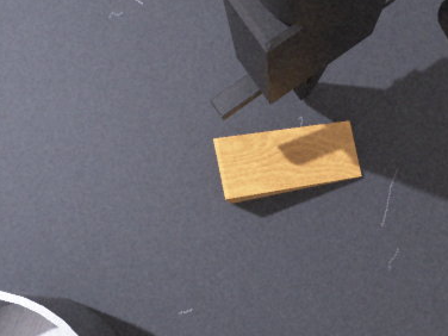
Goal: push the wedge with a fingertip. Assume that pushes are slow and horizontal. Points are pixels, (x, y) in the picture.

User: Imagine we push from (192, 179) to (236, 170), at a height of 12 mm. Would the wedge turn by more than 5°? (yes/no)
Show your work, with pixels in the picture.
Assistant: In the picture, it goes mostly right.
The center of mass is at (272, 163).
The push's line passes through the center of mass.
Pushing right, through the center of mass, slides it with almost no turn.
Answer: no
